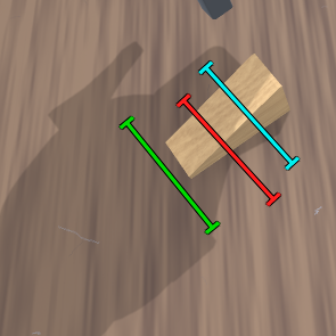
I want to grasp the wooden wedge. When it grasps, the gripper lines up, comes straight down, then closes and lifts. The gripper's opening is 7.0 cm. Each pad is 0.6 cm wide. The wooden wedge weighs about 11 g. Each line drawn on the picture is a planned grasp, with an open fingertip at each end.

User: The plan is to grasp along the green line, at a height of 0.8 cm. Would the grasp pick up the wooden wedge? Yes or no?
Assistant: No
